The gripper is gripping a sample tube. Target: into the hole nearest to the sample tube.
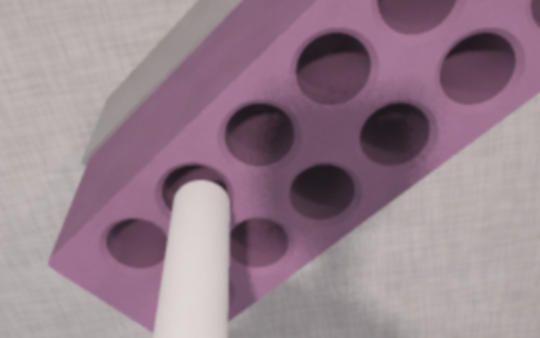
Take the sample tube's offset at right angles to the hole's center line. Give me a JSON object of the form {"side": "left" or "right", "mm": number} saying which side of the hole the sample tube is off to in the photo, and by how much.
{"side": "right", "mm": 2.6}

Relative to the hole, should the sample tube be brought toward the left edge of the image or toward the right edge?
It should be brought toward the left edge.

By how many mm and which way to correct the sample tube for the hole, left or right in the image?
2.6 mm left

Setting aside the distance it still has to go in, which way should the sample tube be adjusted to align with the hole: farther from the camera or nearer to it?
Nearer

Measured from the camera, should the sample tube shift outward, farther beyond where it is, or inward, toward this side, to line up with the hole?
Inward

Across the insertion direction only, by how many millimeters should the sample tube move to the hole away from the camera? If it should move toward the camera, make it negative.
-1.0 mm
